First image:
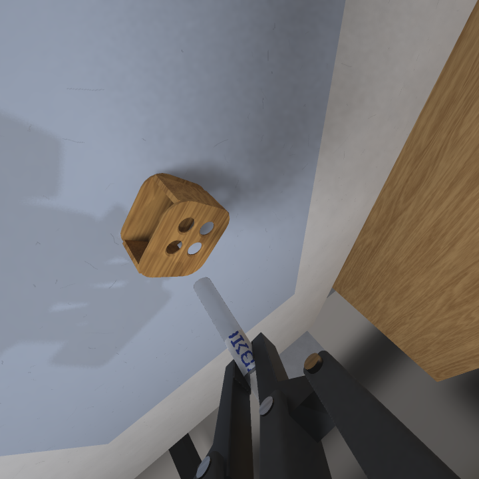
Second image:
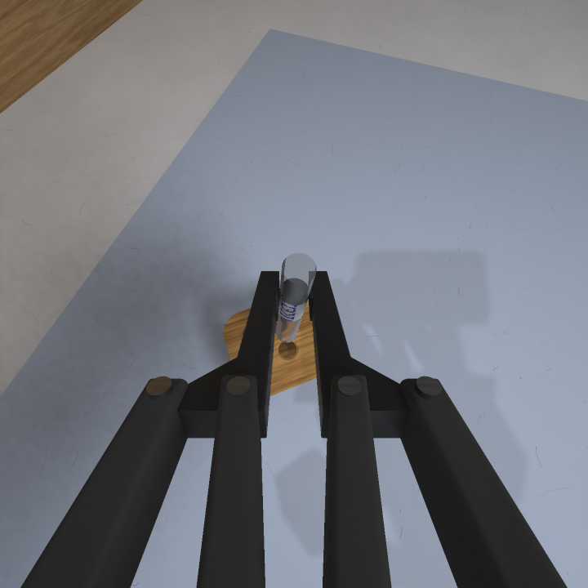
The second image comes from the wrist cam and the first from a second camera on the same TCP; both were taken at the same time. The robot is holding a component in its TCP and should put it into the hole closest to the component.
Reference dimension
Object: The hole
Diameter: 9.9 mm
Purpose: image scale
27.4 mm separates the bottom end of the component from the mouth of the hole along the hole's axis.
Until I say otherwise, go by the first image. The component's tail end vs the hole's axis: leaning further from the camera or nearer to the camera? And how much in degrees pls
1 degree further

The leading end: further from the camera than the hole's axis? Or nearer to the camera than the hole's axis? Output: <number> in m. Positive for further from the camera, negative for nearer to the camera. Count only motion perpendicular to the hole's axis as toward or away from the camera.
0.0007
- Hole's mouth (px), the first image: [175, 248]
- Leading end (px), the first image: [201, 282]
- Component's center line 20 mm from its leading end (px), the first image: [221, 315]
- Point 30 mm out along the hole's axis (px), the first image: [203, 286]
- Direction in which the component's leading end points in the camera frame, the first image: [-0.54, -0.66, 0.52]
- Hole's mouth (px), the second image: [287, 349]
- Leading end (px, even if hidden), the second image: [286, 333]
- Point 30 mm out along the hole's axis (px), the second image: [286, 333]
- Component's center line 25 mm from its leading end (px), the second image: [289, 314]
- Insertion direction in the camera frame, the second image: [0.00, 0.40, 0.92]
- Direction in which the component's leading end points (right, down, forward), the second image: [-0.08, 0.40, 0.91]
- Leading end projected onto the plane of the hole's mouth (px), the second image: [287, 347]
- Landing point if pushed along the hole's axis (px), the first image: [176, 248]
